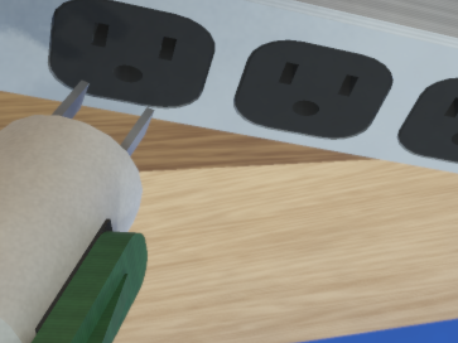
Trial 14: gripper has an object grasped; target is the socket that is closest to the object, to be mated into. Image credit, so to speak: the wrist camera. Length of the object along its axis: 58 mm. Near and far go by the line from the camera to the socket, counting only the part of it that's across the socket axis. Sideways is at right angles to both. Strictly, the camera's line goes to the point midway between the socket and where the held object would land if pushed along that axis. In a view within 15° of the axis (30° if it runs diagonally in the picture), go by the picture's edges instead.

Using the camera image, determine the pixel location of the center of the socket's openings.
[131, 57]

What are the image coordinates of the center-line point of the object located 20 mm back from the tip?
[56, 193]

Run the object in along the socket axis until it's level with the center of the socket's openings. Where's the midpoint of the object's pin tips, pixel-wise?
[126, 63]

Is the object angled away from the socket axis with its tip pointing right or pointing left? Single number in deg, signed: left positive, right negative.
-13

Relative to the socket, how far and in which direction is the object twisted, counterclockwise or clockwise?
It's twisted 4° clockwise.

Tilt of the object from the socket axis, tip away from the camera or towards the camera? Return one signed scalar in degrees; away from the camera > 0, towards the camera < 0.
19

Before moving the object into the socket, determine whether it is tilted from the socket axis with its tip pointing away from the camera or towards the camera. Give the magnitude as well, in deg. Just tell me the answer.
19° away

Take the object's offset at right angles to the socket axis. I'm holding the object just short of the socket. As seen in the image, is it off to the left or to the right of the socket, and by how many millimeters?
To the left, 1 mm

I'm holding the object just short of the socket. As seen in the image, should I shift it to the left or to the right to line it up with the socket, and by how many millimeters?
To the right, 1 mm

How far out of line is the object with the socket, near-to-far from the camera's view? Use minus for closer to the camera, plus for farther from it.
+2 mm

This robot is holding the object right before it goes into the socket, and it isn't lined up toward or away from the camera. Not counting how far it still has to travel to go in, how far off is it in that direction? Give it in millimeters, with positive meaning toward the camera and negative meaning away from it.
-2 mm
